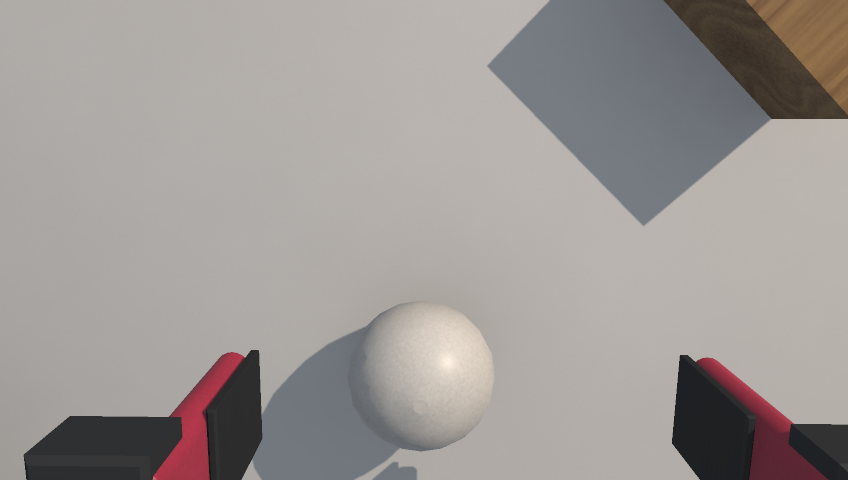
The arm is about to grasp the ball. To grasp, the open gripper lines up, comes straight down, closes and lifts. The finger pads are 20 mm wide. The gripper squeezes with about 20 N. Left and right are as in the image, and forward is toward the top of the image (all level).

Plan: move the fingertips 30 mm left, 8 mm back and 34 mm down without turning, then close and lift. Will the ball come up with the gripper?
Yes.

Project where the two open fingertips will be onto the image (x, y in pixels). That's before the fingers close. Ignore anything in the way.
(179, 366) and (506, 370)
